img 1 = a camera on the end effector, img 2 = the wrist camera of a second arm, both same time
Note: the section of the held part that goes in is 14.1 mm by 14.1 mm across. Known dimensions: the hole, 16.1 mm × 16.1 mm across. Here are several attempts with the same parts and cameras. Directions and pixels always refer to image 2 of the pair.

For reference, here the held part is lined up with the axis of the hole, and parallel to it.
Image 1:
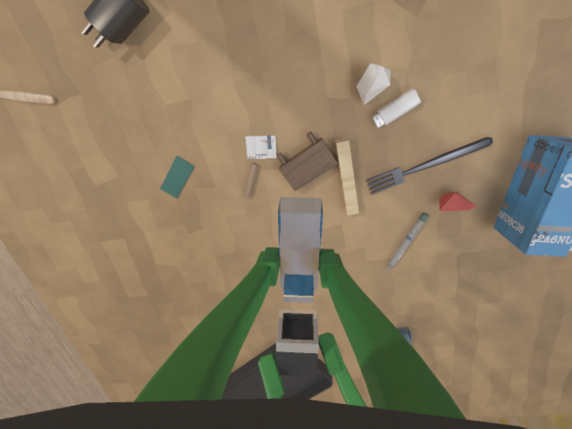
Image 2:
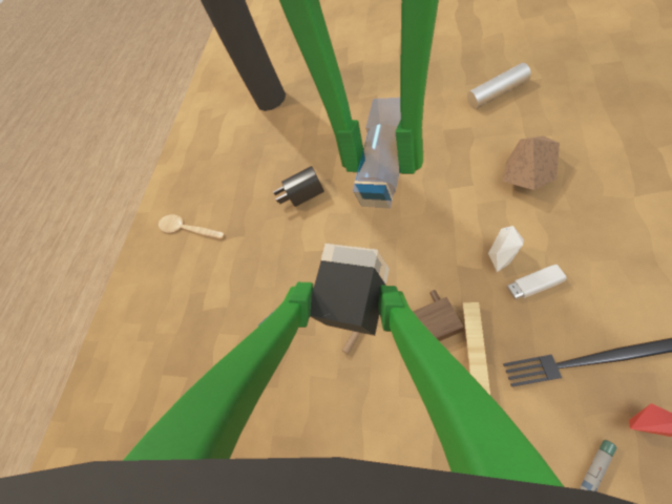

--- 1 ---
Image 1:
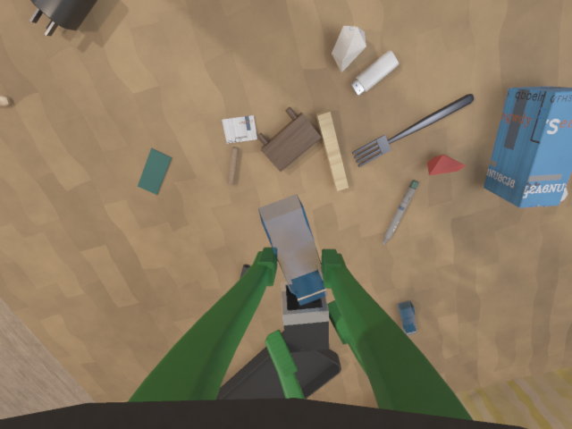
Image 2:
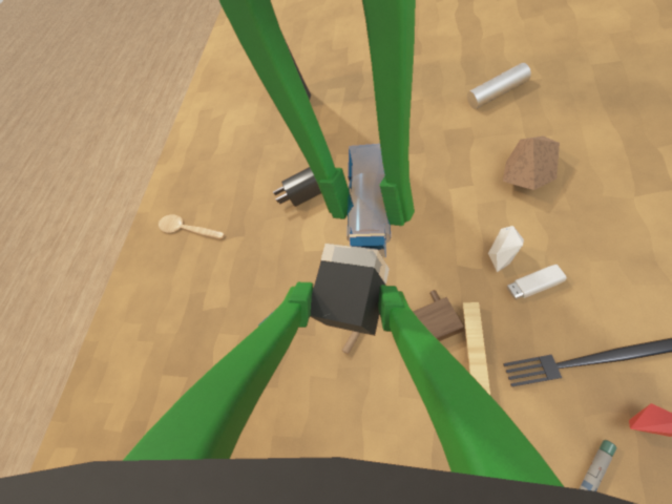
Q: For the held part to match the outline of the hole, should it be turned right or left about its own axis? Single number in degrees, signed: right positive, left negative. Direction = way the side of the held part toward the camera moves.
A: -8.5
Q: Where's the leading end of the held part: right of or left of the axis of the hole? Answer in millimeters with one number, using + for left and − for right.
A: -3.7
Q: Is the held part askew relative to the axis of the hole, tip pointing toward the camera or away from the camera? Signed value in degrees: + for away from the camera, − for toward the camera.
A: -5.2
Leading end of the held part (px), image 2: (368, 252)
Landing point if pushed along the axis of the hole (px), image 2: (367, 257)

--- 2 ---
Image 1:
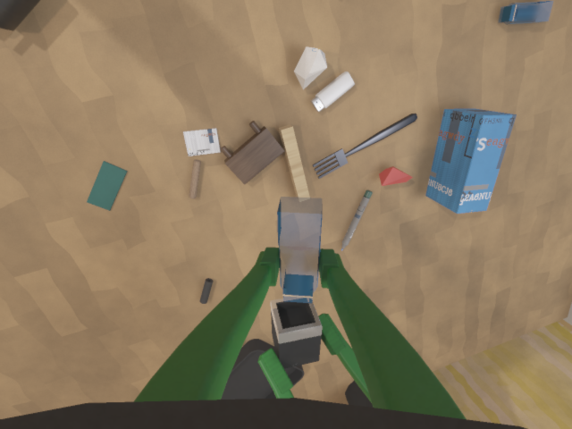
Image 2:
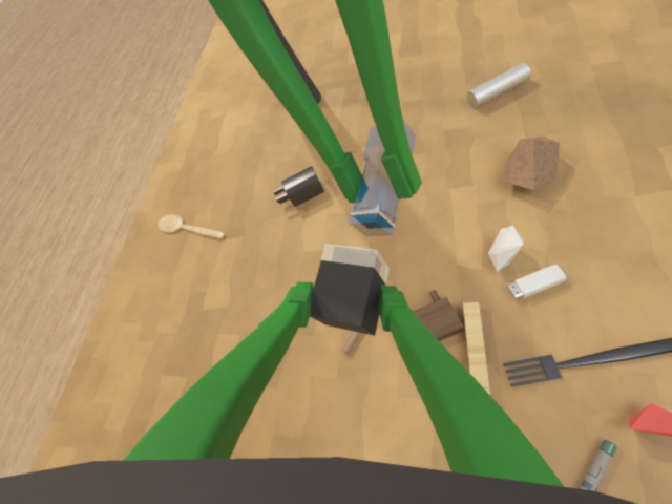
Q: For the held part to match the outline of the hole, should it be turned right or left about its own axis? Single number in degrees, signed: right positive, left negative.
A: 18.5
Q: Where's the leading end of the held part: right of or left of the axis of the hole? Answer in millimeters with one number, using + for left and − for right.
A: -2.4
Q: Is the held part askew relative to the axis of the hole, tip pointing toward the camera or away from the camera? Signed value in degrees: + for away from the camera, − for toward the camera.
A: 0.0
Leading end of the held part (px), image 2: (370, 229)
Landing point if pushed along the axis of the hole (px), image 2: (364, 257)

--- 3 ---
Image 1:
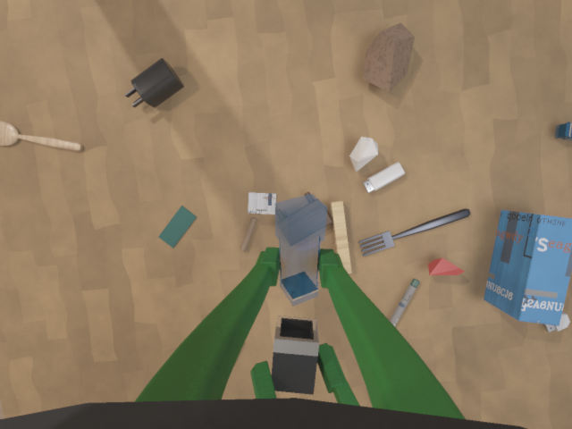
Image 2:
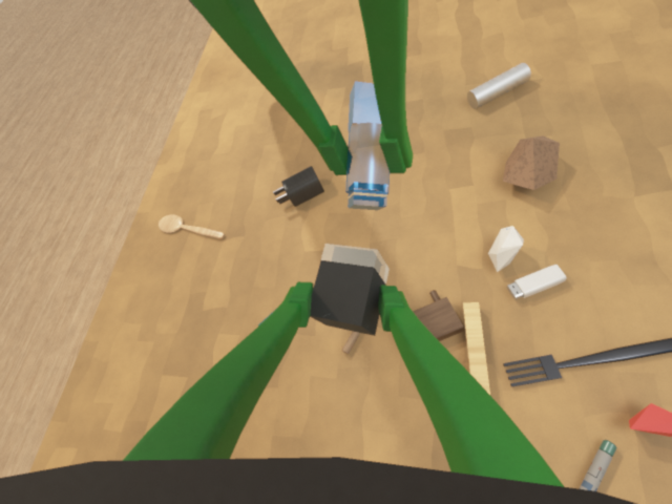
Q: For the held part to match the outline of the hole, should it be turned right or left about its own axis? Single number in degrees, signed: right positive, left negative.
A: -29.4
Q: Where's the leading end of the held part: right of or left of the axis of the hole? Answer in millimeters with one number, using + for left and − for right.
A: 1.6
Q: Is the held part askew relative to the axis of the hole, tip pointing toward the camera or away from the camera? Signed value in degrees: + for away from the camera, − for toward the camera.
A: 17.9
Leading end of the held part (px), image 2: (366, 207)
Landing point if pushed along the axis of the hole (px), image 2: (355, 253)

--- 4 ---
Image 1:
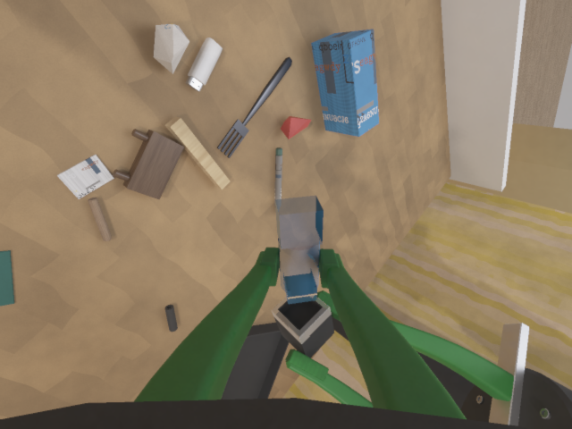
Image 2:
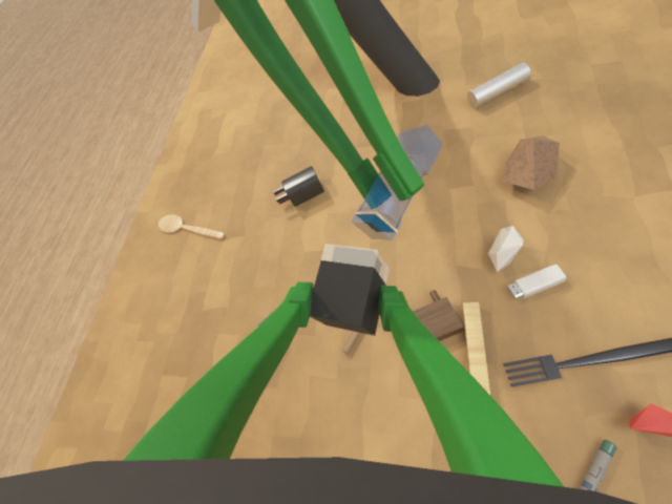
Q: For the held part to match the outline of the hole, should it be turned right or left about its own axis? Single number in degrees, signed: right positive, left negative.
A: 32.0
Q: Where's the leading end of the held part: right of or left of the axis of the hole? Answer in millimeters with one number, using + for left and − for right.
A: -2.8
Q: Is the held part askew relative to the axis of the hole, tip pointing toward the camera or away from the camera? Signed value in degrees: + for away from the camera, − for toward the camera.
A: 2.1
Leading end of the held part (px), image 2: (371, 231)
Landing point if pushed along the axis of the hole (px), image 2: (365, 257)

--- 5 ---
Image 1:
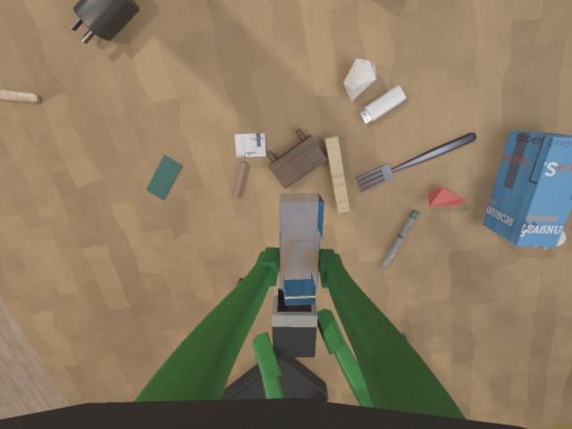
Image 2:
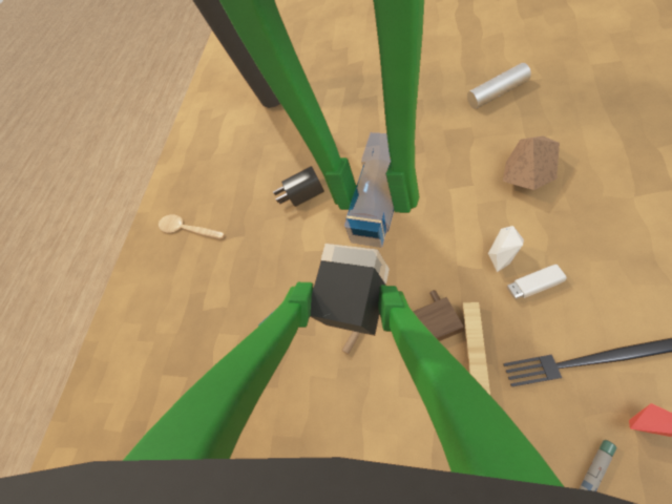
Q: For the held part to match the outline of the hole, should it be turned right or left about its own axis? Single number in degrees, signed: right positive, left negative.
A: -5.0
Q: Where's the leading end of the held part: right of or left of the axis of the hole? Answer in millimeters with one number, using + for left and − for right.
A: -0.2
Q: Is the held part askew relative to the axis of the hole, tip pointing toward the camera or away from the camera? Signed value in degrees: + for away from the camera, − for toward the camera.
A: -5.9
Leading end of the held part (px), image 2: (363, 237)
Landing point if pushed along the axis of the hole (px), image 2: (359, 252)
